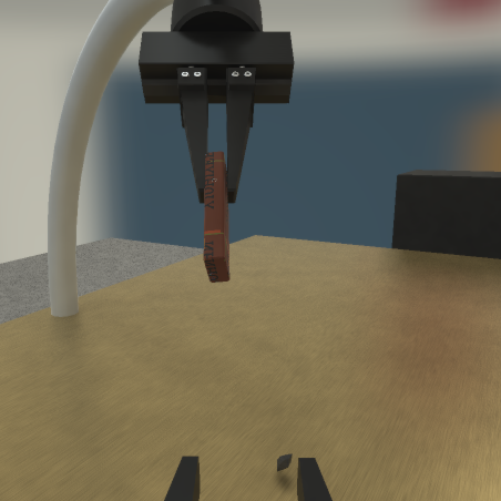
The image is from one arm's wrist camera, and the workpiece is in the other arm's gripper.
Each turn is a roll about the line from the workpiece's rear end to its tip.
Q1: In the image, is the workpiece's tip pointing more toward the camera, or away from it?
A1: Toward

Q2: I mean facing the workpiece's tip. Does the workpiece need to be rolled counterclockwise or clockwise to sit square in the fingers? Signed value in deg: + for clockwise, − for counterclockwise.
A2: 7
